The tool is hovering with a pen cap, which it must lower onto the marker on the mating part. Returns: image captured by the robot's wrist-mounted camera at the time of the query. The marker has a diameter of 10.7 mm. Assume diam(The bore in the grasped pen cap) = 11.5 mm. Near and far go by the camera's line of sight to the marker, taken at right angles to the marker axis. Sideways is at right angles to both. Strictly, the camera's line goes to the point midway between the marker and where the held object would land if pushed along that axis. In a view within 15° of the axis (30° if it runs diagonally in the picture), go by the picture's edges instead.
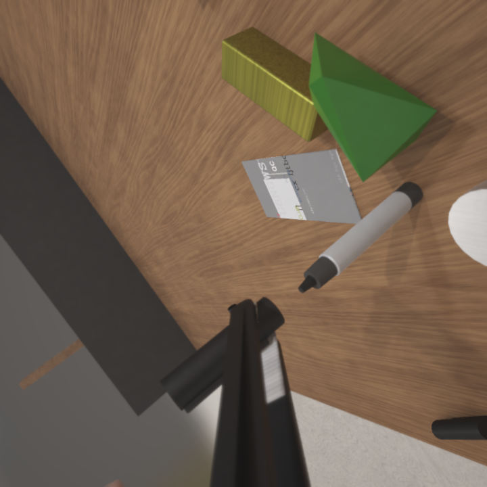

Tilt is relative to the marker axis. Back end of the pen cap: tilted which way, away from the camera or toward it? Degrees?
Away from the camera, 6°

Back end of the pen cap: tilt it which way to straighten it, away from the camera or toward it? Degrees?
Toward the camera, 6°

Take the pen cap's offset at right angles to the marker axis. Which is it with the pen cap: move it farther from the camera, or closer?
Move it farther from the camera, 3.1 mm.

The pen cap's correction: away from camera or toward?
Away from the camera.
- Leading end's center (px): [273, 309]
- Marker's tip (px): [300, 290]
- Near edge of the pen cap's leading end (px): [277, 306]
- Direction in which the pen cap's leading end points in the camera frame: [0.77, -0.57, 0.29]
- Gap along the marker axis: 16.5 mm
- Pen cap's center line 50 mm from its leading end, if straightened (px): [175, 396]
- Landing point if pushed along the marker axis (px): [301, 285]
